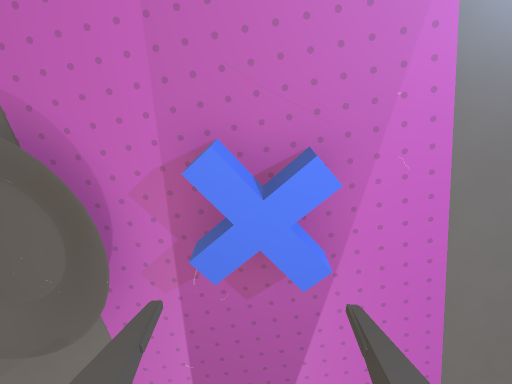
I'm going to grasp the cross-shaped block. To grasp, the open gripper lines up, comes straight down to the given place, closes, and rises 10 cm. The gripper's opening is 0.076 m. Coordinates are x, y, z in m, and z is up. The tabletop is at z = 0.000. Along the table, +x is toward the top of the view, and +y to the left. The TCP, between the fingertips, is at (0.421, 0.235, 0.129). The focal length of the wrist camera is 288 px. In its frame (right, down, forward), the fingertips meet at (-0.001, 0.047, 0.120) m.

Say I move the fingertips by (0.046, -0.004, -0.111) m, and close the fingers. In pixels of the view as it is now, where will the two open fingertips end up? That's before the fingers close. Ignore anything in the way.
(209, 142) and (314, 144)

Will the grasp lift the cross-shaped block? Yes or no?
No
